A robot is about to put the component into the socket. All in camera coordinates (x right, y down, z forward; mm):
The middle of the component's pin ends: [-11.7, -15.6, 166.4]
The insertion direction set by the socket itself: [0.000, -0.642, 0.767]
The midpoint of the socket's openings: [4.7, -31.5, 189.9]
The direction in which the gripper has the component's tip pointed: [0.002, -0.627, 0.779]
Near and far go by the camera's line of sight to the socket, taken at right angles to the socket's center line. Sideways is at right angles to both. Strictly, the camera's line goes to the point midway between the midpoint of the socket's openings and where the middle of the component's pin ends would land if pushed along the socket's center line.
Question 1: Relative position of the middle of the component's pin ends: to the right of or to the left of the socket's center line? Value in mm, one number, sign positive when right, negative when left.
-16
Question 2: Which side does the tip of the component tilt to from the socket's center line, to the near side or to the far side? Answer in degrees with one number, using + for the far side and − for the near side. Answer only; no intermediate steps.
1
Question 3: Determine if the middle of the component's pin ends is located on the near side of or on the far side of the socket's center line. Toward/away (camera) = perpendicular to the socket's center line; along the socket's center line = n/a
Near side
